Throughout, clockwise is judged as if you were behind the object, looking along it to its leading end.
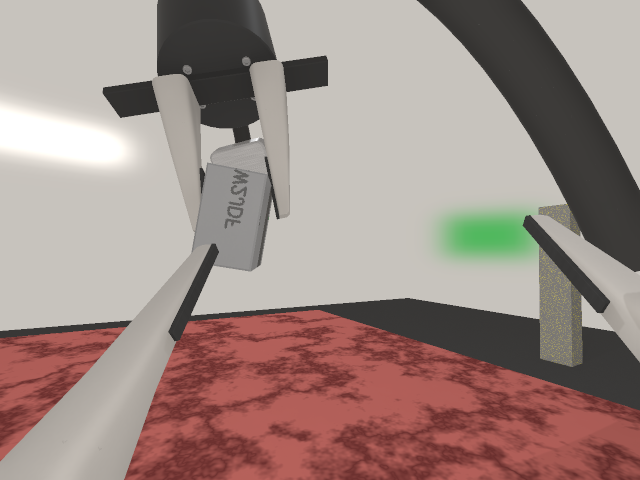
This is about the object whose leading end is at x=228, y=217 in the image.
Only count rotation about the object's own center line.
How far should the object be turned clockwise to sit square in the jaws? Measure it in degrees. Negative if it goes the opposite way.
22
